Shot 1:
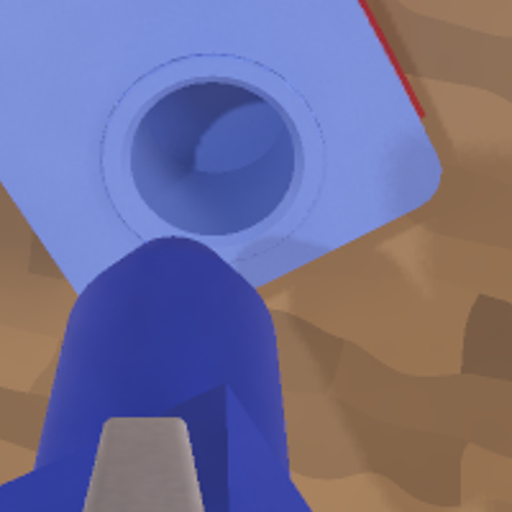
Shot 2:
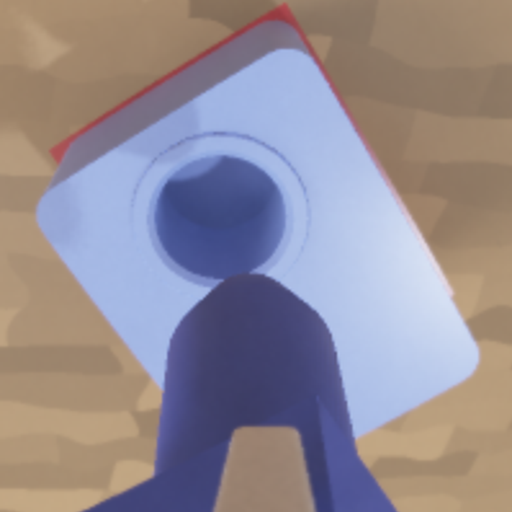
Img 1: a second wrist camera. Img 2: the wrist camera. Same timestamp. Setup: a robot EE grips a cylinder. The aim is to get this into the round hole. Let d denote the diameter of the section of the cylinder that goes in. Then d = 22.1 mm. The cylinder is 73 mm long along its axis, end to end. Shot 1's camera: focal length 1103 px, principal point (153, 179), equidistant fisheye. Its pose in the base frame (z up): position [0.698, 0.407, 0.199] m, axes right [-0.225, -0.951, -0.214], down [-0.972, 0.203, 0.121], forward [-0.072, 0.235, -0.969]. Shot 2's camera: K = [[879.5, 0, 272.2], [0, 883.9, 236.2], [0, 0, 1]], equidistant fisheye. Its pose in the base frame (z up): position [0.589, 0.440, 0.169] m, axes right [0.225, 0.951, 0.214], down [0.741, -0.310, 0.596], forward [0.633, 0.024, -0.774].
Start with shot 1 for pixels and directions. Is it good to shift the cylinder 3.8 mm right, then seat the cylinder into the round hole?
Yes. It's already straight, so go ahead.

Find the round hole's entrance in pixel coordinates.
(212, 164)

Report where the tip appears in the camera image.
(173, 288)

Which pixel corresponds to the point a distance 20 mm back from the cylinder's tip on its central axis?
(168, 380)

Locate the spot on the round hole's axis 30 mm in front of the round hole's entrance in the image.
(208, 255)

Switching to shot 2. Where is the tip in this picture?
(249, 314)

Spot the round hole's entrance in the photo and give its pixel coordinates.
(220, 221)

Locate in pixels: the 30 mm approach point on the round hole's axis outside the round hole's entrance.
(222, 293)

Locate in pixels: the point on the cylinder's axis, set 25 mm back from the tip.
(254, 413)

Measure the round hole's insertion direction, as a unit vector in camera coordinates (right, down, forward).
[-0.06, -0.38, 0.92]

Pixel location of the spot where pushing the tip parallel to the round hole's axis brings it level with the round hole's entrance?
(241, 218)

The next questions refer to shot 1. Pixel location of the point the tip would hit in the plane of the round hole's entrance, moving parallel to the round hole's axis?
(186, 166)
